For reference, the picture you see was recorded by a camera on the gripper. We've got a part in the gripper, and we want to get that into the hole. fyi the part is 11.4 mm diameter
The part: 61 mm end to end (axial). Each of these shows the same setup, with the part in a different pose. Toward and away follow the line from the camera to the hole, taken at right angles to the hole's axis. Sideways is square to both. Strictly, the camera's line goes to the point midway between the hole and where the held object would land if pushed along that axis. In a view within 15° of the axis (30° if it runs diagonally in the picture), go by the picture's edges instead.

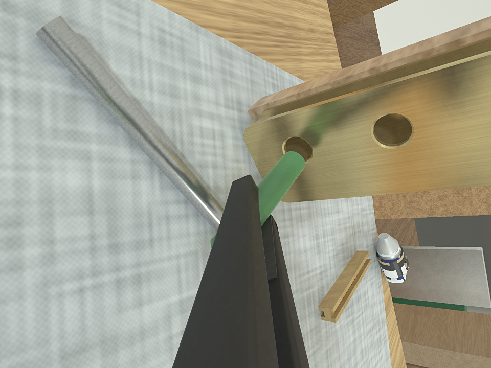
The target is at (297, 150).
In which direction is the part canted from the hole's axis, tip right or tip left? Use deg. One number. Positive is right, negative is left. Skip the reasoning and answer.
2
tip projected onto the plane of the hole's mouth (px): (302, 149)
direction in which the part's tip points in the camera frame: [0.51, -0.55, 0.66]

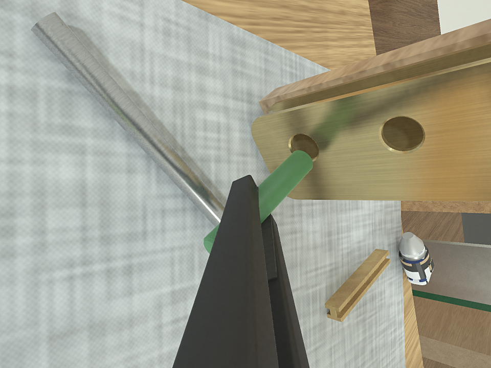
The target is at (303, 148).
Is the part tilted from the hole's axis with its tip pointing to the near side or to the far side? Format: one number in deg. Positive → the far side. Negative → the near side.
-1
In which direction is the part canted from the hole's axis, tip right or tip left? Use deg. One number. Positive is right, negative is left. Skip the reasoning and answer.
2
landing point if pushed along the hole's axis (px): (310, 151)
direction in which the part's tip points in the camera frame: [0.61, -0.56, 0.56]

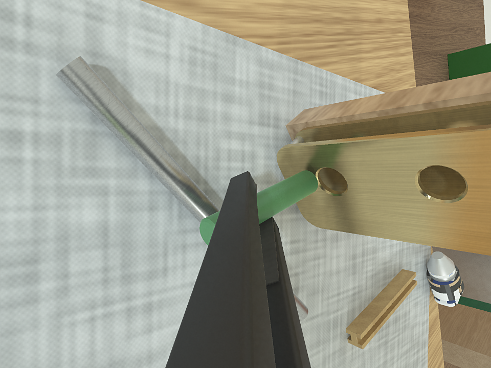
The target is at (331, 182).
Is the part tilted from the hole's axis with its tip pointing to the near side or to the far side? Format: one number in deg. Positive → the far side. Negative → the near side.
14
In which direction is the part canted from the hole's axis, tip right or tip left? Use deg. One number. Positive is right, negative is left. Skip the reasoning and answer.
12
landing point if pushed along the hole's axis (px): (311, 177)
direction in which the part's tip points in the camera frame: [0.69, -0.30, 0.65]

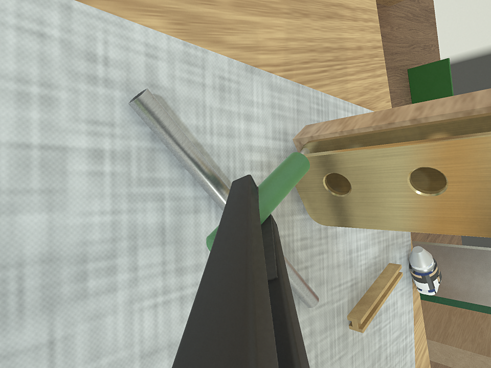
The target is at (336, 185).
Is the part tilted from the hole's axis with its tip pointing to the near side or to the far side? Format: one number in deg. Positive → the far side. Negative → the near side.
3
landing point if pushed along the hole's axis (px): (320, 137)
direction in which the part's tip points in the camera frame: [0.57, -0.54, 0.62]

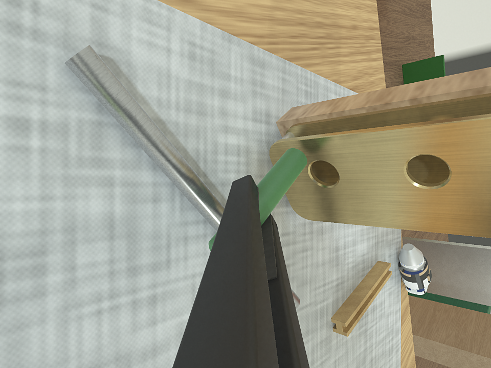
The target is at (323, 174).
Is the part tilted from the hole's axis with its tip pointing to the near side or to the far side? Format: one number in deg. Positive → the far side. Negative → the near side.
2
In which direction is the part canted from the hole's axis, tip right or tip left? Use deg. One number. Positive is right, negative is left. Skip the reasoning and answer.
-2
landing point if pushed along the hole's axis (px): (302, 150)
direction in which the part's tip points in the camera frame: [0.53, -0.59, 0.61]

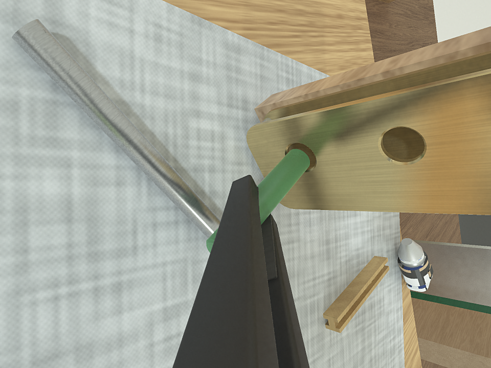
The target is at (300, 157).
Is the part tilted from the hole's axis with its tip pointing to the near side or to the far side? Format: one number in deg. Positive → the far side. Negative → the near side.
0
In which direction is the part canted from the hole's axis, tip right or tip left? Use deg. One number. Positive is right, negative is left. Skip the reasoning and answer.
0
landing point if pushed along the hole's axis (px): (300, 157)
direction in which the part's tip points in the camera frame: [0.57, -0.58, 0.58]

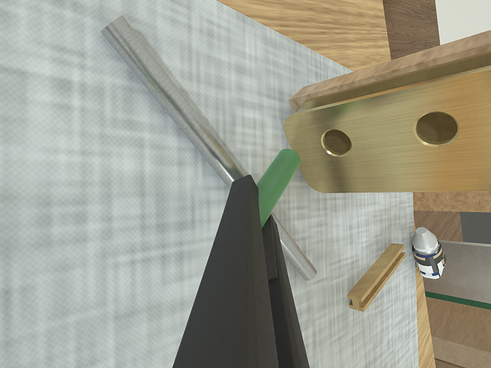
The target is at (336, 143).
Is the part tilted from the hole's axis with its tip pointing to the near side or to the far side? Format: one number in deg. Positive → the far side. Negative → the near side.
7
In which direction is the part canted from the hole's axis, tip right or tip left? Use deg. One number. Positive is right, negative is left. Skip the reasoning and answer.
-6
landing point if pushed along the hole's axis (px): (312, 132)
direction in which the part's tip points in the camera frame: [0.44, -0.59, 0.68]

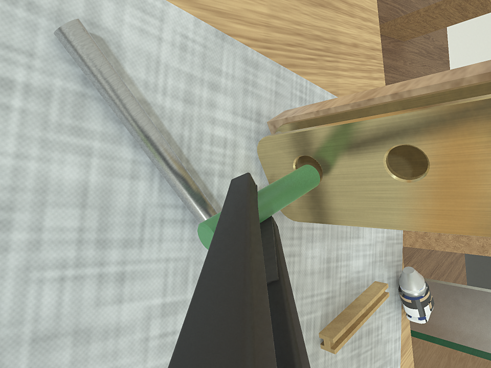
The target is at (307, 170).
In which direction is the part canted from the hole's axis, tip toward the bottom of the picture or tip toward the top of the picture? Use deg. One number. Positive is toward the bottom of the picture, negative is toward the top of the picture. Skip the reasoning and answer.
9
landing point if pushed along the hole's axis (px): (315, 171)
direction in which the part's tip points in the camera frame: [0.72, -0.38, 0.59]
